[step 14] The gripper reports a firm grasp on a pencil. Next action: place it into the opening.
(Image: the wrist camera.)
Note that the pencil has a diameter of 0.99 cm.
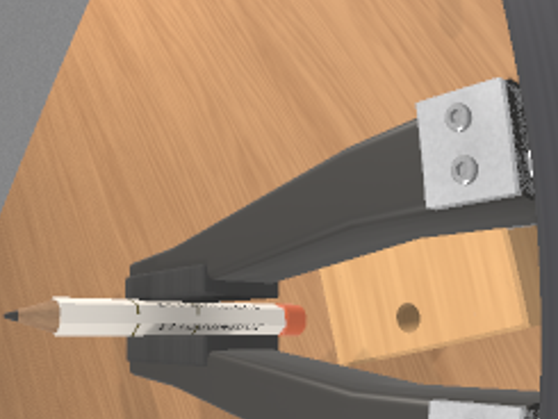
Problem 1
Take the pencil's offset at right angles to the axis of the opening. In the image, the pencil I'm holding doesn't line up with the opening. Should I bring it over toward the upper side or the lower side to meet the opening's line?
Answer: lower

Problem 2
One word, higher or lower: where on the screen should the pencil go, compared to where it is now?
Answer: lower

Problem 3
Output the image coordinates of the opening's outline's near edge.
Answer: (419, 316)

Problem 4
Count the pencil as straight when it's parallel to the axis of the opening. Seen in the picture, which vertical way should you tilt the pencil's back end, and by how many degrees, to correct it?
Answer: Down, 6°

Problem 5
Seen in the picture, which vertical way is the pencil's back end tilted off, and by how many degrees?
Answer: Up, 6°

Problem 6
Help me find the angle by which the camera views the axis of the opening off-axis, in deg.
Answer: 37

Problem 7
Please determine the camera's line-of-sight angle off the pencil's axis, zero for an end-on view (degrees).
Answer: 46

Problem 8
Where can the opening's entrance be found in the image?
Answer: (408, 317)

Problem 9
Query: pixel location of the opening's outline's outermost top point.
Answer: (406, 302)

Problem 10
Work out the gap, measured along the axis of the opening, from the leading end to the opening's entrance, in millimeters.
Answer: 59

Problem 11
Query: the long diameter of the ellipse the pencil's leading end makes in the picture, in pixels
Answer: 25

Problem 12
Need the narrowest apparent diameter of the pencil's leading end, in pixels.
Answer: 17

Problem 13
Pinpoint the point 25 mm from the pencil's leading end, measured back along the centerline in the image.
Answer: (237, 319)

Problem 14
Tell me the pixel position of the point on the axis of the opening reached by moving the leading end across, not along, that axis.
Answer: (299, 334)

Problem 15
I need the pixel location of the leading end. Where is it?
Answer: (298, 320)

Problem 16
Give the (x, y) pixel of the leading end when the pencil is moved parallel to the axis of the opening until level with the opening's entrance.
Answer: (407, 306)

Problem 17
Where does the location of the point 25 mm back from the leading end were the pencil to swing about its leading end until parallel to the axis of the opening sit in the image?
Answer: (237, 328)
